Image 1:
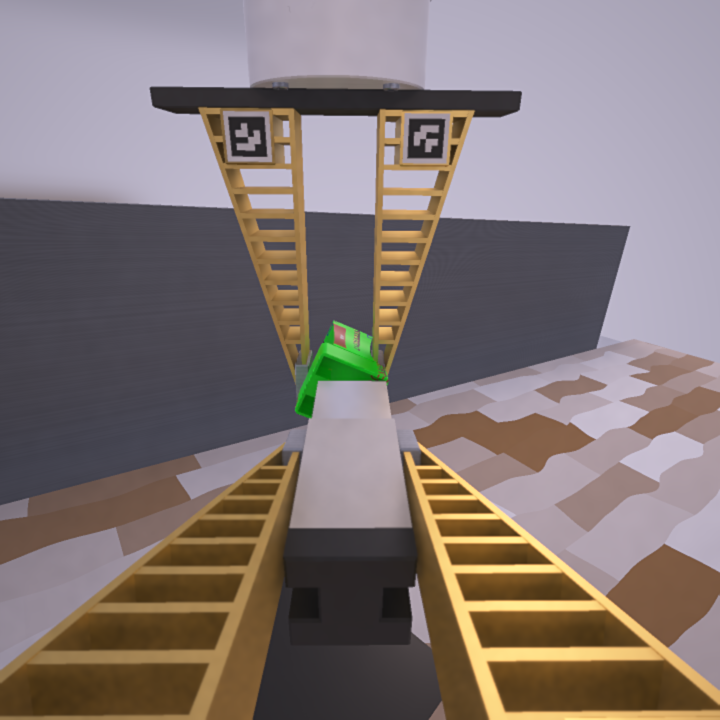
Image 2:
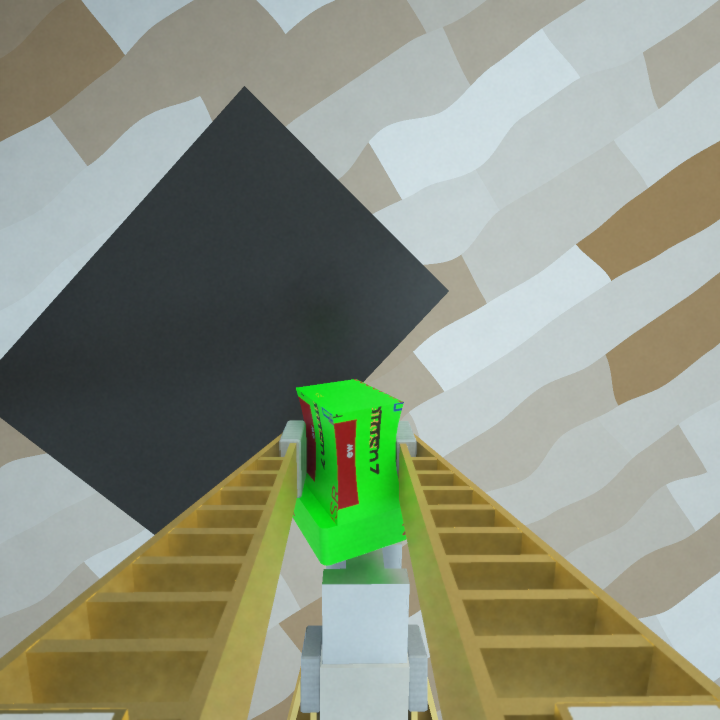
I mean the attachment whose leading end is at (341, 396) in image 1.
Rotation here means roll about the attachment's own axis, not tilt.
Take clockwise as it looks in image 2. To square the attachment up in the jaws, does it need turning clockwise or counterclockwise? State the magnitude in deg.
Clockwise, 25 degrees
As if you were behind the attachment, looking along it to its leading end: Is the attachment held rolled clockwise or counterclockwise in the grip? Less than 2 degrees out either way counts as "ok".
Counterclockwise
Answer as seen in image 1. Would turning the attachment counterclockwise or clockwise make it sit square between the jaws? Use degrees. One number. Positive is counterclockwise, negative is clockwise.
25
